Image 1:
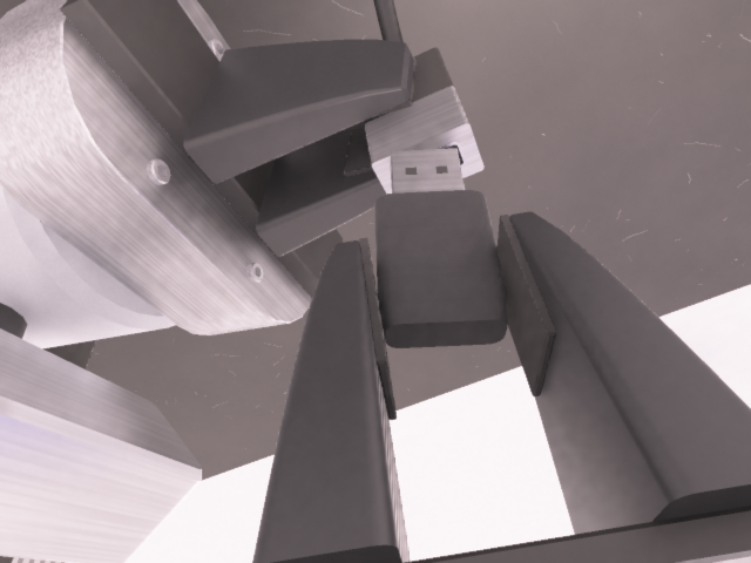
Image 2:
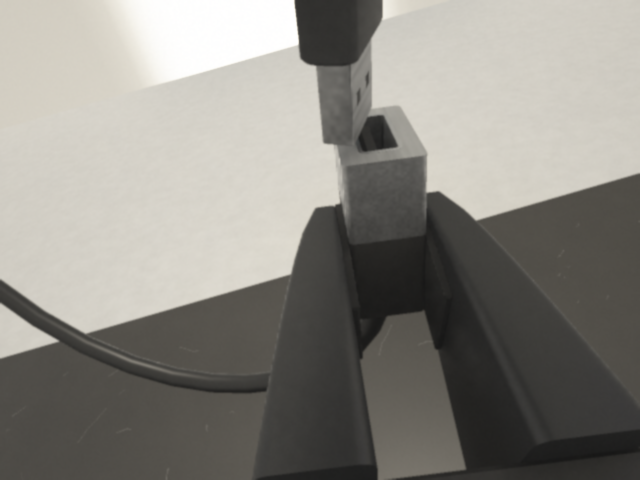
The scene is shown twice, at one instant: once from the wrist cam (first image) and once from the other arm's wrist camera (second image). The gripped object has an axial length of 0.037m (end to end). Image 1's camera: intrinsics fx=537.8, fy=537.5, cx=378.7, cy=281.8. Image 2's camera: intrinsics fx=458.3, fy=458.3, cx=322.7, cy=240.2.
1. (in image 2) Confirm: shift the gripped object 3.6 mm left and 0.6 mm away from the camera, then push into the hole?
No. That move goes the wrong way. Swing the gripped object's tail end 2° left and 6° away from the camera, pivoting on its leading end. Twist it 21° counterclockwise, as seen from its tail end. Move the gripped object 3.6 mm right and 0.6 mm away from the camera. Then push it straight in.

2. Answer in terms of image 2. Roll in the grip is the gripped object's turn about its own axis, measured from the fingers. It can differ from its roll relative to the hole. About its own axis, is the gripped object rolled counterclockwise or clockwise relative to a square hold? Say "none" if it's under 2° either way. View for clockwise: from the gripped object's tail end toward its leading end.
Clockwise
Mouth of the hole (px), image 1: [428, 166]
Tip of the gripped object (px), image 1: [423, 158]
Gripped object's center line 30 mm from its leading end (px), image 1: [440, 293]
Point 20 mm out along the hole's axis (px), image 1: [451, 241]
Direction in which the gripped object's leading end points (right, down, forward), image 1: [-0.04, -0.80, 0.60]
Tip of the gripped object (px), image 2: [348, 124]
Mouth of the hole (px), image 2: [373, 132]
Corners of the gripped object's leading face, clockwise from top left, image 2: [344, 105], [372, 106], [354, 147], [322, 144]
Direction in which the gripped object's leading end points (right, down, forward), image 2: [0.08, 0.74, 0.67]
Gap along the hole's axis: 1.8 mm
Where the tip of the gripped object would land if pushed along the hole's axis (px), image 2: [349, 136]
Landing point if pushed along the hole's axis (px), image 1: [421, 153]
